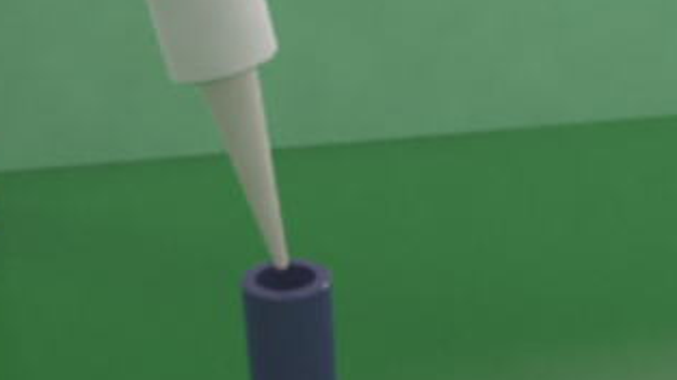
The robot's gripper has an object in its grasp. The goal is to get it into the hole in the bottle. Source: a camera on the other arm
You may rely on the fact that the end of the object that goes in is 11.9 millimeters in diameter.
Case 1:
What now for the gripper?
Swing the object's tail end 10.4° to the right and 2.3° away from the viewer, pivoting on its tip. Move the object 1.5 mm toward the viewer. Then push it straight in.
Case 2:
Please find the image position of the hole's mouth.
(285, 277)
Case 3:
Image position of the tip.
(282, 265)
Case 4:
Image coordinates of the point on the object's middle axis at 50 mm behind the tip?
(217, 40)
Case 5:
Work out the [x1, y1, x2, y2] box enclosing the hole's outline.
[254, 263, 316, 291]
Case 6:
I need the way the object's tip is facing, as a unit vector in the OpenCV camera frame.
[0.28, 0.88, 0.38]
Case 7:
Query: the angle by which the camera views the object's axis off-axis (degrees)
62.9°
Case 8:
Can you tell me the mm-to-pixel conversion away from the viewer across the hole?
2.1
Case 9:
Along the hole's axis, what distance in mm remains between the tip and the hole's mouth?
2.0 mm
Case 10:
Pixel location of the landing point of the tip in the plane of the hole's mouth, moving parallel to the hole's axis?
(282, 274)
